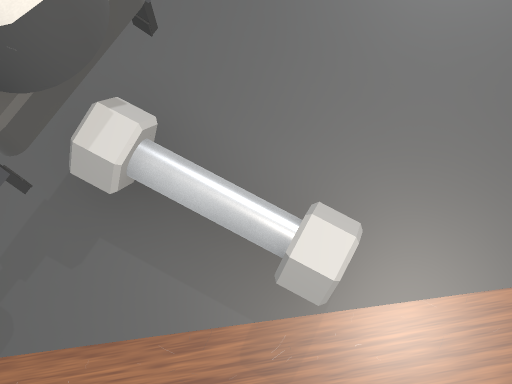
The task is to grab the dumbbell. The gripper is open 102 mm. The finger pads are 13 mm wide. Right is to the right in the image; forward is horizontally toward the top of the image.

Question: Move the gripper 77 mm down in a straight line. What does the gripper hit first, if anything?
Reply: The table
